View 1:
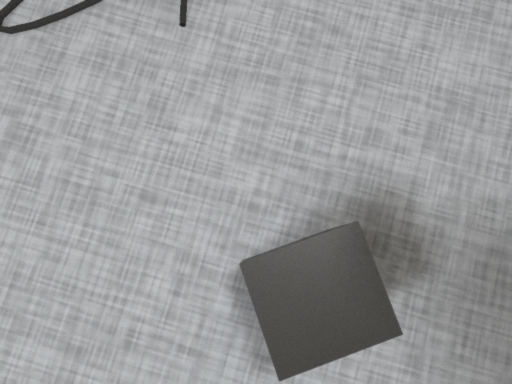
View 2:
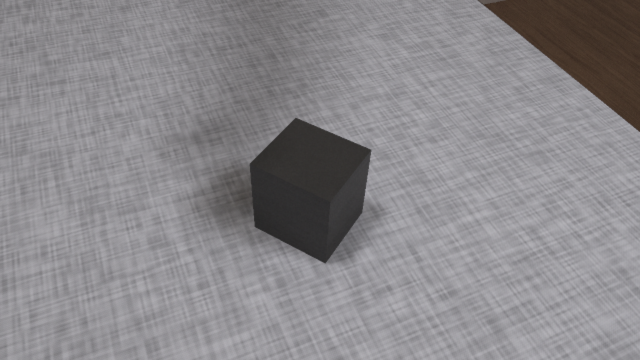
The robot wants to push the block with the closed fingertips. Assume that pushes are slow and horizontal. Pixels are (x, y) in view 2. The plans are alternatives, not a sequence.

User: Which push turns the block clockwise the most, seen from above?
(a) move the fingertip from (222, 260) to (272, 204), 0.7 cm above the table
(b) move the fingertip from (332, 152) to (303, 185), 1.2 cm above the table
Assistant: (a)

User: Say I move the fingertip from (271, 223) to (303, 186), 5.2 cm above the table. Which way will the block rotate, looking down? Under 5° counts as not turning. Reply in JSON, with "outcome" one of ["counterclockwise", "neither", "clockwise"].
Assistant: {"outcome": "neither"}

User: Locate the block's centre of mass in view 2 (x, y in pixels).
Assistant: (310, 190)

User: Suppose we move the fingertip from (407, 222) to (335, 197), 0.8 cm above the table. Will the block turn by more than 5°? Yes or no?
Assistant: Yes

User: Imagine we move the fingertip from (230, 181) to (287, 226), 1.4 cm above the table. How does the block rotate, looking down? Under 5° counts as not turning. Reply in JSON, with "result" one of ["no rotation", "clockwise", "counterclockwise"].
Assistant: {"result": "counterclockwise"}

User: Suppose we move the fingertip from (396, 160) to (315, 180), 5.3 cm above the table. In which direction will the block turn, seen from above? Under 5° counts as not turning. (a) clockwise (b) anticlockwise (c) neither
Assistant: a

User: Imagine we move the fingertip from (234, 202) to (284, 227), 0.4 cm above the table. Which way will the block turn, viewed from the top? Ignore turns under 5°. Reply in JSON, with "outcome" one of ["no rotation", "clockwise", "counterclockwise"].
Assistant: {"outcome": "counterclockwise"}

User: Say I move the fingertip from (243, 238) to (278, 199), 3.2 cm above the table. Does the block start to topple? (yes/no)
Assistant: no

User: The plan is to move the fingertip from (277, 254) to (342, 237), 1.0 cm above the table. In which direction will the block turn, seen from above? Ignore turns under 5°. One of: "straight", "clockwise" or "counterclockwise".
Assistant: counterclockwise

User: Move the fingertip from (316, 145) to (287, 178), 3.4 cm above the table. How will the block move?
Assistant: It slides, and turns counterclockwise by about 35° (seen from above).

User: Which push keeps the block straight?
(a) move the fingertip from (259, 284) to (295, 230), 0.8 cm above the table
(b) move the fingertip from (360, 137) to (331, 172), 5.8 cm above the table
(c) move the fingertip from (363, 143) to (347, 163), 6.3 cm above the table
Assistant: (a)
